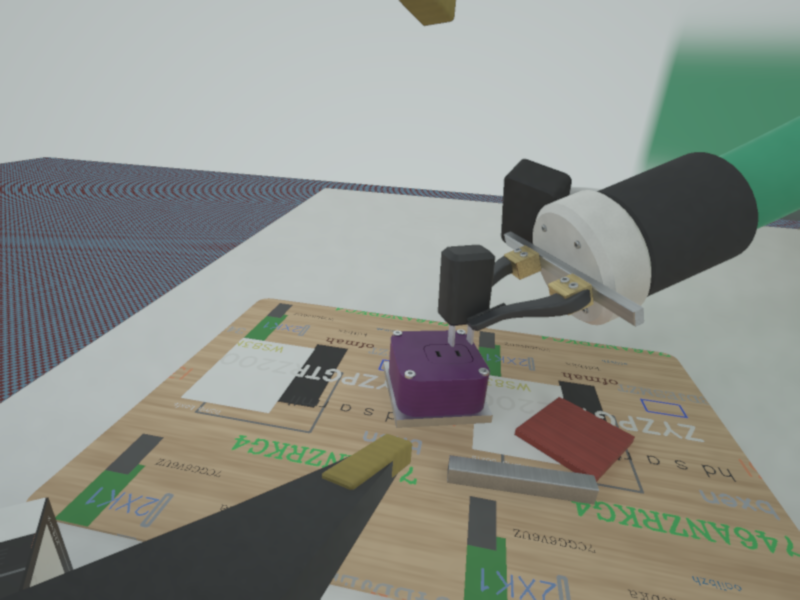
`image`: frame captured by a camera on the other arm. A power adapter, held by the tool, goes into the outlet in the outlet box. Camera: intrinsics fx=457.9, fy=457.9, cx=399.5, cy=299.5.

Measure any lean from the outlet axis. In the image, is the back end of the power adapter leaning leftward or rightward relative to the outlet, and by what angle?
Leftward, 2°
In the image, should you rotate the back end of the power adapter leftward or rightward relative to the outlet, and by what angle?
Rightward, 2°
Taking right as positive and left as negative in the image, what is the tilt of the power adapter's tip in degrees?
2°
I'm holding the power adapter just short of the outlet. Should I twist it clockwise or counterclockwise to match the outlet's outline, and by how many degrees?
Clockwise, 8 degrees.
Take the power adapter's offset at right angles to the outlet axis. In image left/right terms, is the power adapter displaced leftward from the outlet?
No
